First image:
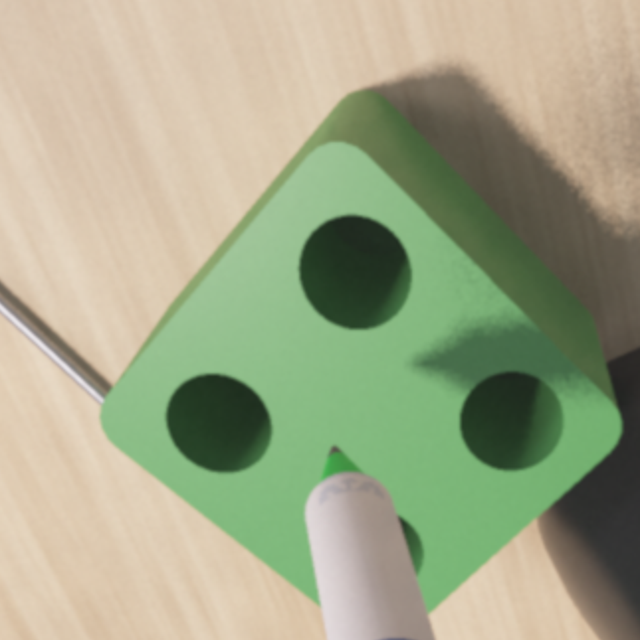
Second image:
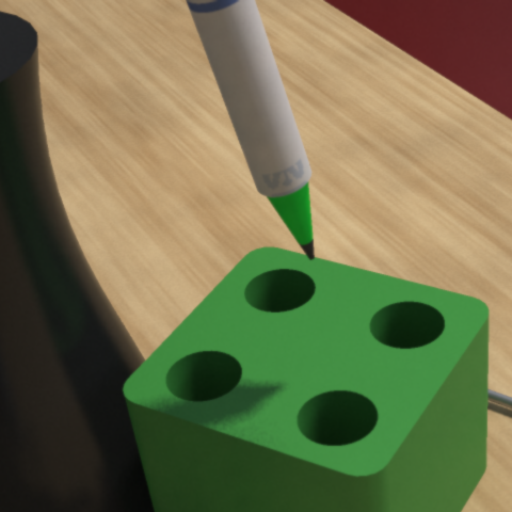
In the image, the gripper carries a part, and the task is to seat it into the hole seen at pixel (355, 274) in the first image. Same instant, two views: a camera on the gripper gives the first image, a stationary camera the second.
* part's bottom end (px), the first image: (334, 449)
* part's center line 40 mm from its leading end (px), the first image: (371, 599)
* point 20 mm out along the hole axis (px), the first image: (343, 315)
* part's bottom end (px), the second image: (311, 258)
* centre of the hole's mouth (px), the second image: (337, 417)
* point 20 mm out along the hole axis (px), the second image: (329, 342)
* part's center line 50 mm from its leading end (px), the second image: (231, 30)
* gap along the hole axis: 29.4 mm
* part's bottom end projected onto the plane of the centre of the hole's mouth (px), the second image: (323, 370)
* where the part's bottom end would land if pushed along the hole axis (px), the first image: (352, 373)

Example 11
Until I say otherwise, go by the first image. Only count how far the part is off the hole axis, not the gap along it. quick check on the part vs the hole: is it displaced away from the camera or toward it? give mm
away from the camera, 14.8 mm

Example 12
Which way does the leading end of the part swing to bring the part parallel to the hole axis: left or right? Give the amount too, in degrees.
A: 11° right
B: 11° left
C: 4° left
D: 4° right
A

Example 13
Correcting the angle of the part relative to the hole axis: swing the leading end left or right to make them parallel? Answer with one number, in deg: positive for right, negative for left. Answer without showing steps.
11

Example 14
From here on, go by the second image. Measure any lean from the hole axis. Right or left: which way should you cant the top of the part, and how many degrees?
Right, 11 degrees

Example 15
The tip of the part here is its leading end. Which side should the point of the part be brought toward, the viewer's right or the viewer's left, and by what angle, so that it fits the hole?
The viewer's left, 11°
